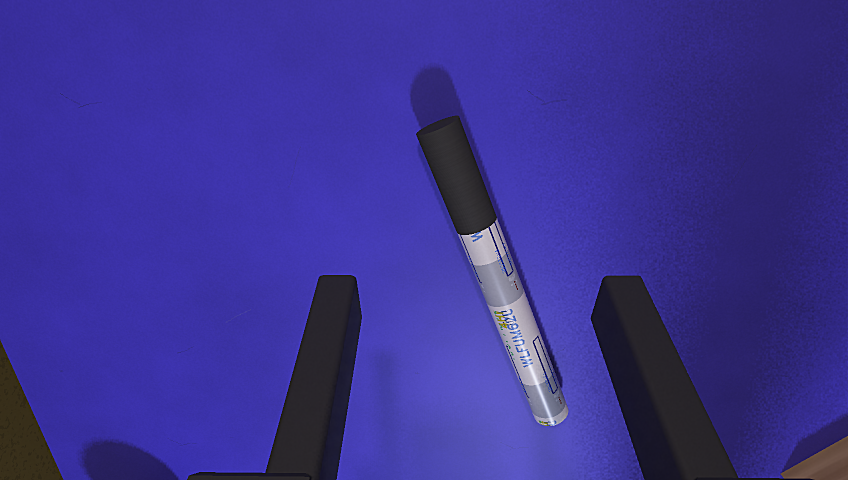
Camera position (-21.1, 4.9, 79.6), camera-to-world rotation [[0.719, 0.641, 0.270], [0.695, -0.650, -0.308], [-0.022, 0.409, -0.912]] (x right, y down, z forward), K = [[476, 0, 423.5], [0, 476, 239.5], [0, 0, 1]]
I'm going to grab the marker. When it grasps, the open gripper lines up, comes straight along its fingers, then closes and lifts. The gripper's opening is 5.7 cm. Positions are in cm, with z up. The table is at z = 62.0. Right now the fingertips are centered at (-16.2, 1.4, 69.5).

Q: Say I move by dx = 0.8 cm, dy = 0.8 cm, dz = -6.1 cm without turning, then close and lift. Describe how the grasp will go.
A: It slips out of the fingers as they lift.

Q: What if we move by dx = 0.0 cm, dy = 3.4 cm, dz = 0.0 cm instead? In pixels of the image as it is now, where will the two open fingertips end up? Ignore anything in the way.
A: (459, 201) and (718, 200)

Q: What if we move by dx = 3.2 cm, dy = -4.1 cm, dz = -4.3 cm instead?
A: (370, 355) and (525, 356)

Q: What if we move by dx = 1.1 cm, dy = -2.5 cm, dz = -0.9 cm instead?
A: (338, 355) and (539, 356)

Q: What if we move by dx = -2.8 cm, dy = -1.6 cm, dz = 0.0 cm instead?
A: (230, 264) and (469, 264)

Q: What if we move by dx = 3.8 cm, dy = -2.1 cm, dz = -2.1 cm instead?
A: (416, 374) and (595, 375)

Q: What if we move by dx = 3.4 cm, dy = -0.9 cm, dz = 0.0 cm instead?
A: (432, 390) and (645, 392)

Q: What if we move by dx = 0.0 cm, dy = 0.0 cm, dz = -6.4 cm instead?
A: (385, 205) and (541, 205)

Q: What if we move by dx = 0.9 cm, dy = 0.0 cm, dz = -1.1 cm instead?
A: (391, 295) and (604, 295)
